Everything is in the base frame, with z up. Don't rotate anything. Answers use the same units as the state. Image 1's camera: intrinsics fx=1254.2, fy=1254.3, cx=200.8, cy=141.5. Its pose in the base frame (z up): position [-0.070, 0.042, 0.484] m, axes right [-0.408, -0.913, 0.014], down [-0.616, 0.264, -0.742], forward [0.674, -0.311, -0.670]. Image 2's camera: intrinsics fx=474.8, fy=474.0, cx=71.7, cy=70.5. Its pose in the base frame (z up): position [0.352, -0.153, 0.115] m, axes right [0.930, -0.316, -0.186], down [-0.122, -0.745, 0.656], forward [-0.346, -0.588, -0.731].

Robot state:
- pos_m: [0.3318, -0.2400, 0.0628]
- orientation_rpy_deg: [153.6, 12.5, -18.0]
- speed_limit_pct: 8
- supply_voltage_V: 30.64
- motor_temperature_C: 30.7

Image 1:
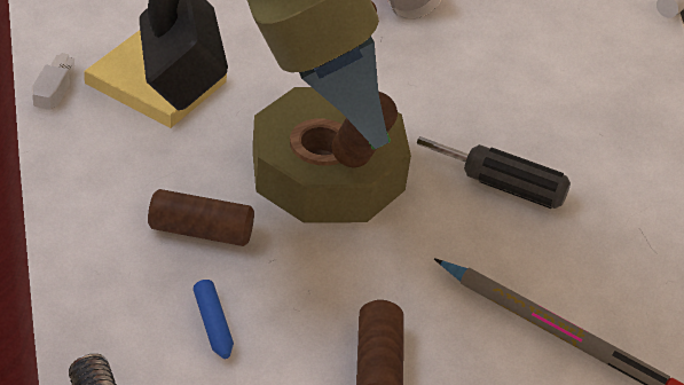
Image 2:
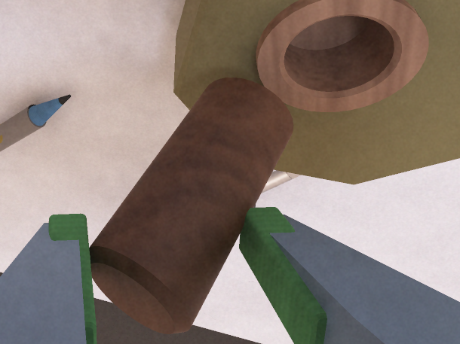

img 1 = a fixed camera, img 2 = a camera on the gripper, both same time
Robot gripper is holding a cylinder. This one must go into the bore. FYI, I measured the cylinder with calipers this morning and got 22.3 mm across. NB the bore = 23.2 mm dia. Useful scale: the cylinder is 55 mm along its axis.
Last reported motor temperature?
30.7 C
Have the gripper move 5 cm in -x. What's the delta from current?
[-0.0500, 0.0000, 0.0000]
